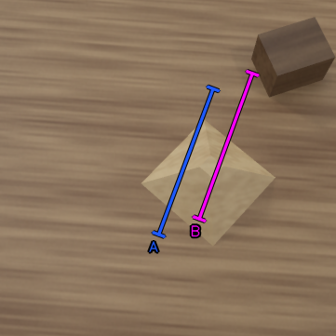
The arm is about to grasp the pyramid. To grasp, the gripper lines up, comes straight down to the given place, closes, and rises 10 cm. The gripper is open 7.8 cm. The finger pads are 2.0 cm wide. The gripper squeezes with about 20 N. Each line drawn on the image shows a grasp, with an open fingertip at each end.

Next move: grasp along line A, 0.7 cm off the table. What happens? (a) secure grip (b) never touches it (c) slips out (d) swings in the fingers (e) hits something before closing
c
